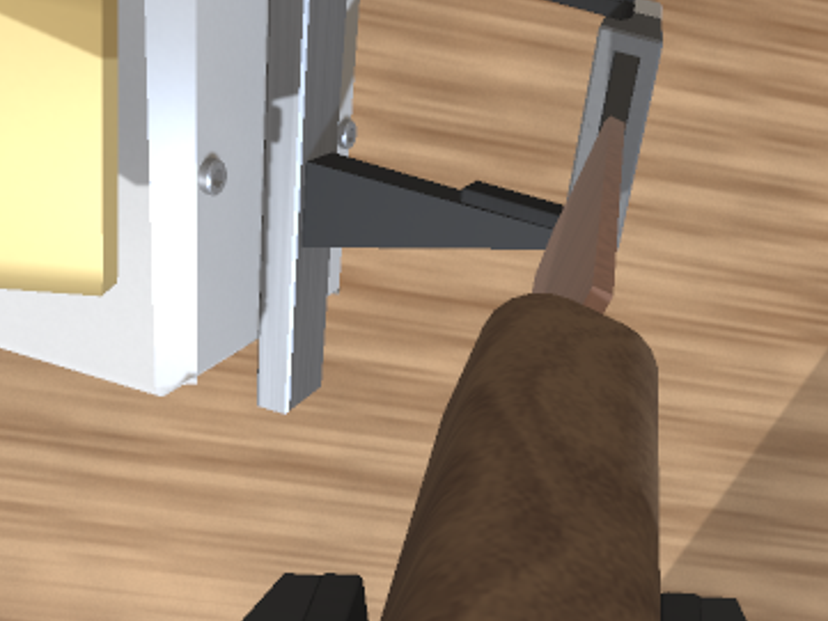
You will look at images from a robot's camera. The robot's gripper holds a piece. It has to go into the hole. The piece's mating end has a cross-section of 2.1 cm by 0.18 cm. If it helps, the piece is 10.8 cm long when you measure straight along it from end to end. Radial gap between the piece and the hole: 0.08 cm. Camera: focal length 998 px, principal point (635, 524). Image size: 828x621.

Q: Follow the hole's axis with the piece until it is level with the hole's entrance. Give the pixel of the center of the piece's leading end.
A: (586, 160)

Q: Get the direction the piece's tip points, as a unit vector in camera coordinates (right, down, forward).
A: [0.01, -0.62, 0.78]

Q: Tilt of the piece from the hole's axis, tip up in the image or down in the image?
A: up

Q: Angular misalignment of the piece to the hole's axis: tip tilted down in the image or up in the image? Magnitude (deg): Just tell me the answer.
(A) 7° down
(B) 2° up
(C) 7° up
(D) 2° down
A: C

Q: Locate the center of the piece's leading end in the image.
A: (581, 178)

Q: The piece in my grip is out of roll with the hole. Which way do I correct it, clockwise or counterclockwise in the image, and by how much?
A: Counterclockwise, by 14°.

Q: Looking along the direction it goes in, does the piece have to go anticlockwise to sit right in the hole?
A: Yes

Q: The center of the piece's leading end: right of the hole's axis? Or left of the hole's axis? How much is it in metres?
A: 0.0029 m left

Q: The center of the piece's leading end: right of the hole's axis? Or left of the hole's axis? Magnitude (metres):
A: 0.0029 m left

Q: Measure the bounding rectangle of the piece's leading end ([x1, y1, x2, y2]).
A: [554, 122, 610, 230]

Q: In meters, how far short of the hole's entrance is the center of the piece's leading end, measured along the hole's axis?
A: Can't tell exactly from nearly end-on: roughly 0.0040 to 0.0190 m. A side view would settle it.
